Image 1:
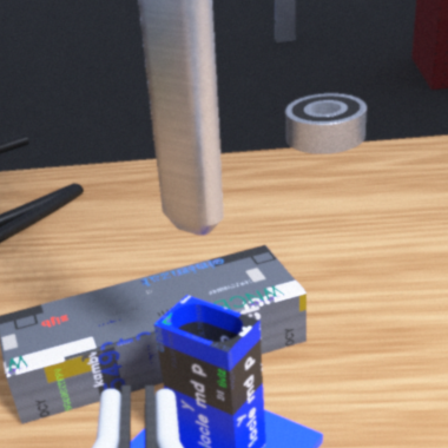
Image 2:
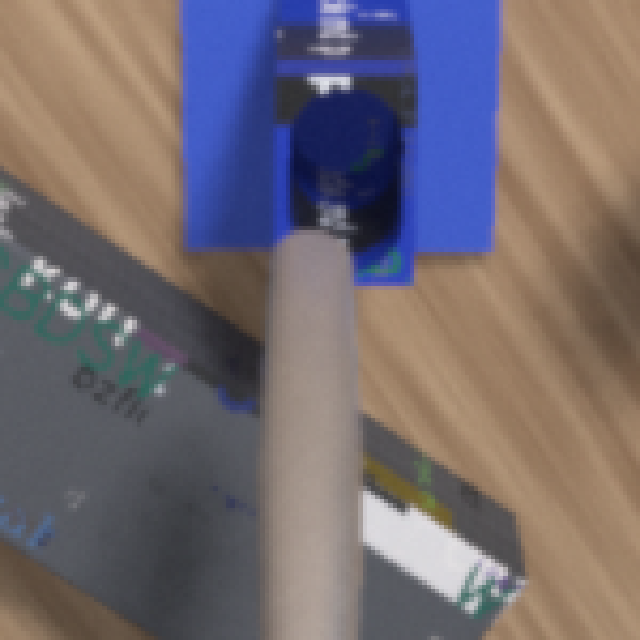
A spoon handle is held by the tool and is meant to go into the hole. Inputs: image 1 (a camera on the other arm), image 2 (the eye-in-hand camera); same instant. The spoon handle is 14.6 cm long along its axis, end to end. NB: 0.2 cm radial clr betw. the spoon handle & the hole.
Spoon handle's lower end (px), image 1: (193, 227)
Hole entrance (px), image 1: (206, 322)
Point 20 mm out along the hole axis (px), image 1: (199, 254)
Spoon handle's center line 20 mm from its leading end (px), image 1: (187, 149)
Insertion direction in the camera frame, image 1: [0.13, 0.80, 0.59]
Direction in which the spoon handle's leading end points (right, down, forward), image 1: [0.11, 0.79, 0.60]
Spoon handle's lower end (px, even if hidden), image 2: (310, 298)
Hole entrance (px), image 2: (346, 182)
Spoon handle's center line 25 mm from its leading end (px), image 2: (310, 394)
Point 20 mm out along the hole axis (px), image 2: (349, 246)
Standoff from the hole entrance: 25 mm
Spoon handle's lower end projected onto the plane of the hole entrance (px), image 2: (311, 215)
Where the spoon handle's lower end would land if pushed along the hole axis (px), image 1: (202, 310)

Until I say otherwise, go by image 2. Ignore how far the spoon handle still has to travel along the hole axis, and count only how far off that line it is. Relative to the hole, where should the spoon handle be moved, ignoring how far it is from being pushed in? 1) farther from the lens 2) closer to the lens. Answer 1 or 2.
2

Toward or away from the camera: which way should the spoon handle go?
Toward the camera

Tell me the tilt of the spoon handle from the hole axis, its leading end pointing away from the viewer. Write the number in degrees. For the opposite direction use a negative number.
1

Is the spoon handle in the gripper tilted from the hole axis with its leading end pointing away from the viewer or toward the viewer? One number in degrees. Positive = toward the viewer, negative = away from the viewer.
-1
